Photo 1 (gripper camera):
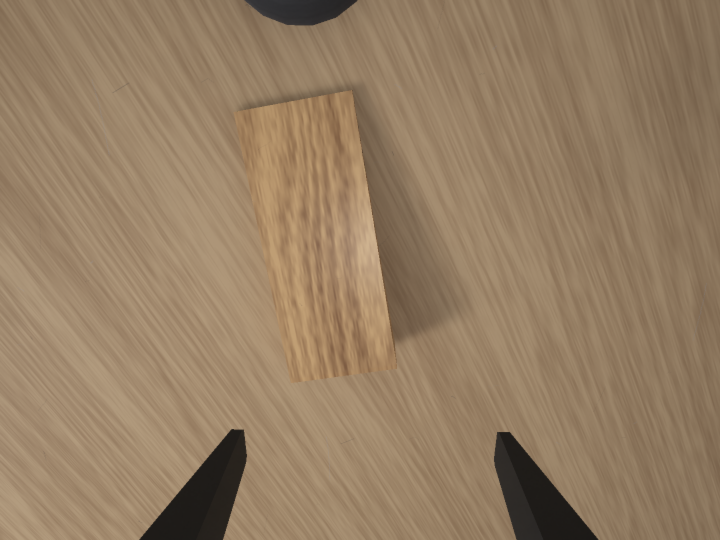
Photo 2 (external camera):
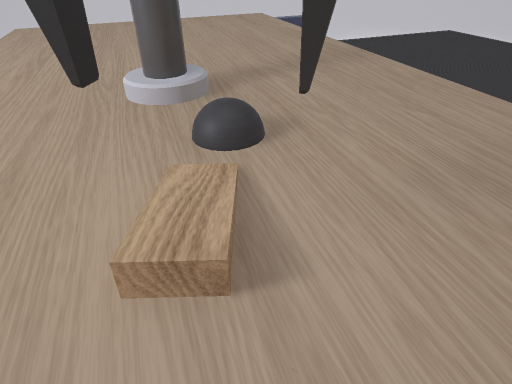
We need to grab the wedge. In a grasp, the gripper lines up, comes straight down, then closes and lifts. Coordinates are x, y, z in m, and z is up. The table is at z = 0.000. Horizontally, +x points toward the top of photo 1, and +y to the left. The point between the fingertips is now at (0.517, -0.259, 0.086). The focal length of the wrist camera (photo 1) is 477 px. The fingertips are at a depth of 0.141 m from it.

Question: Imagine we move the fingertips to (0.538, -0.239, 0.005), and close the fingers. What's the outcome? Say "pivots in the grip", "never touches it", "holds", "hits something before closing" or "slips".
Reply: holds

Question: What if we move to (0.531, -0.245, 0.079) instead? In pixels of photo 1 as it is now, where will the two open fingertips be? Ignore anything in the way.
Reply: (198, 387) and (446, 390)

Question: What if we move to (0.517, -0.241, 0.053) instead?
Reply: (215, 379) and (420, 381)
